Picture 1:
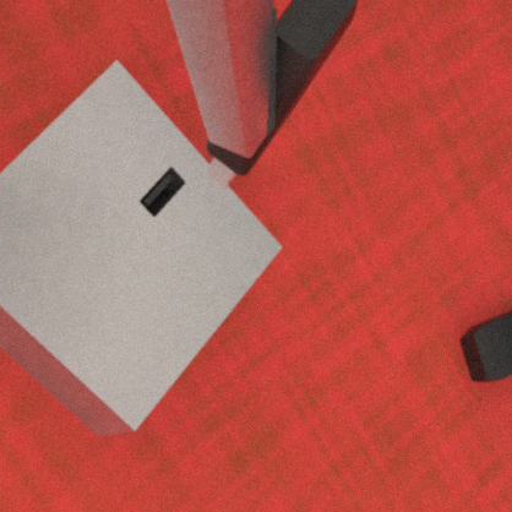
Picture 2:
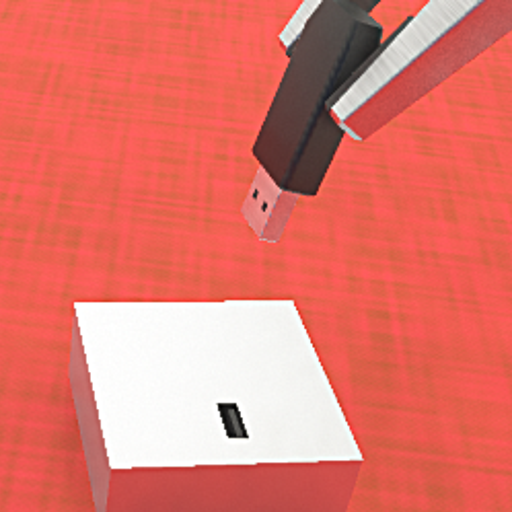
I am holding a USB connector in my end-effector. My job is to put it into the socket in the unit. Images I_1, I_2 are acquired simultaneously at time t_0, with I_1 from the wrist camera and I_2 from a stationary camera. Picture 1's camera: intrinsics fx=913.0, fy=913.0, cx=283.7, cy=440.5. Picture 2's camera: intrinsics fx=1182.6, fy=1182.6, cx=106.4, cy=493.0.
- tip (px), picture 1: (231, 158)
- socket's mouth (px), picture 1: (162, 191)
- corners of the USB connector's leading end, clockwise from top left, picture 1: (238, 127), (258, 142), (224, 189), (204, 174)
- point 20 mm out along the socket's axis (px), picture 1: (203, 164)
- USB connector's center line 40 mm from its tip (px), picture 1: (306, 32)
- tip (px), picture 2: (258, 227)
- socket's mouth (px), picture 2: (232, 420)
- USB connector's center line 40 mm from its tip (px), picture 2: (343, 37)
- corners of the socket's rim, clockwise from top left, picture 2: (215, 403), (236, 402), (249, 438), (227, 439)
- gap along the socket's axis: 43.7 mm
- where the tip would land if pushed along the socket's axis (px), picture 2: (224, 393)
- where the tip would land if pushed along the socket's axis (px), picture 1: (135, 219)
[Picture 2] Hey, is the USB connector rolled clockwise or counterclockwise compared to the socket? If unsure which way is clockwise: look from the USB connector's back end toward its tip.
counterclockwise
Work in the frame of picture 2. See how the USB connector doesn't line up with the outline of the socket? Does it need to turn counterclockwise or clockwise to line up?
clockwise
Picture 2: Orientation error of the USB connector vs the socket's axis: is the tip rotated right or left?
left
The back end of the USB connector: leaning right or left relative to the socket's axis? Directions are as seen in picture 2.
right
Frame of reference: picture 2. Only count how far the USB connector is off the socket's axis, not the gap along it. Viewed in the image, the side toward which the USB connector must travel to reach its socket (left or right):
Right
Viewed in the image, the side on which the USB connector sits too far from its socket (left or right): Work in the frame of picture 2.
Left
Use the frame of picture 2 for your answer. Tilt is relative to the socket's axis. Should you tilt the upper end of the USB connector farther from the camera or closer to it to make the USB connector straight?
closer
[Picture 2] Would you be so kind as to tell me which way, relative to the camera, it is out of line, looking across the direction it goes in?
Away from the camera
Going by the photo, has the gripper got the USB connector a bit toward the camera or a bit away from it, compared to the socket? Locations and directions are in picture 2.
A bit away from the camera, 9.4 mm.
